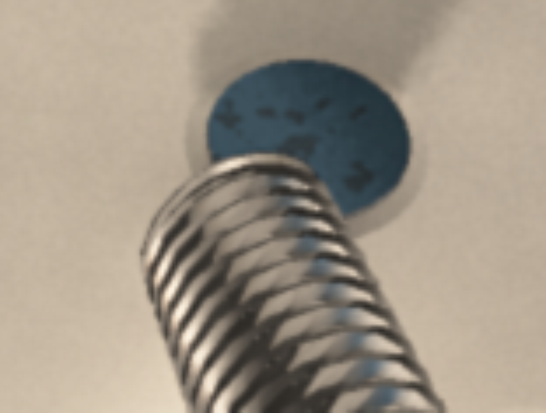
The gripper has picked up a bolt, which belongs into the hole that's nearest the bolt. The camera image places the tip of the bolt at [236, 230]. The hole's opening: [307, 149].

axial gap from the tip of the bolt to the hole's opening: 4 mm
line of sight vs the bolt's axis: 43°
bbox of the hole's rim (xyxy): [204, 64, 410, 229]
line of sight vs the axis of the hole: 43°
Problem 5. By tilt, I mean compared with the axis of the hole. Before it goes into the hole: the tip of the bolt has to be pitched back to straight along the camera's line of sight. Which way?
Toward the lens
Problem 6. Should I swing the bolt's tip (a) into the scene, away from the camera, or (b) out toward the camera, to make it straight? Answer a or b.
b
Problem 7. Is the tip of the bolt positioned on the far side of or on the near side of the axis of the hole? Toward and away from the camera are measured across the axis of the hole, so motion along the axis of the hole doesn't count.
far side
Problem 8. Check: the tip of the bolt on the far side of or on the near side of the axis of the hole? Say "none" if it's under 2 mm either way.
far side
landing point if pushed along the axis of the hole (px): [245, 198]
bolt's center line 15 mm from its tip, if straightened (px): [201, 355]
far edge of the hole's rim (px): [286, 226]
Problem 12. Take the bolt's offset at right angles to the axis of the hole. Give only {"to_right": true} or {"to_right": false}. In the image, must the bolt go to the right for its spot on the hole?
{"to_right": true}
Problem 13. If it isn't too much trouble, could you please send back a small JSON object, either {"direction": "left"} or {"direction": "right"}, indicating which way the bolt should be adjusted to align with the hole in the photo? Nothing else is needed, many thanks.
{"direction": "right"}
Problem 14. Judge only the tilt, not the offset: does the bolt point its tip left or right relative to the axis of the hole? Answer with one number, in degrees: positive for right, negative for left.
-26
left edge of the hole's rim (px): [205, 127]
